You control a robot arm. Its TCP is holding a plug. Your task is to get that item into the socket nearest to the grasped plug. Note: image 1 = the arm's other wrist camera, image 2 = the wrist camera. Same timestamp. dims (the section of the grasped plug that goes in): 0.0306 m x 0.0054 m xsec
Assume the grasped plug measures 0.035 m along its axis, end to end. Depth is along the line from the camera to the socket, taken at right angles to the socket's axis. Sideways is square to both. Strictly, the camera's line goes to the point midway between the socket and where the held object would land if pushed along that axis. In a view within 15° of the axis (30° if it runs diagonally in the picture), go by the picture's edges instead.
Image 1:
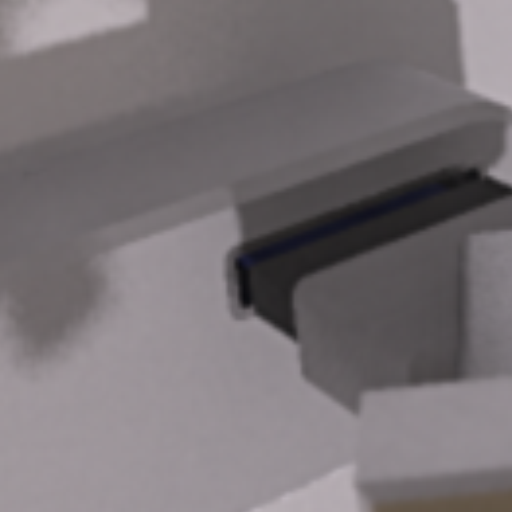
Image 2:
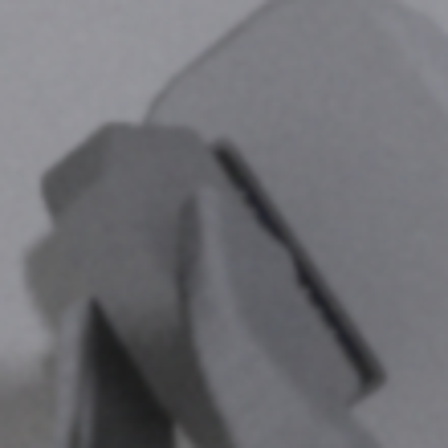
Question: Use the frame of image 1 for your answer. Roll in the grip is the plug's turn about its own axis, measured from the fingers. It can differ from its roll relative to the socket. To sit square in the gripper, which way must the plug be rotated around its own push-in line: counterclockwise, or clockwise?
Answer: It must be rotated counterclockwise, by 5 degrees.
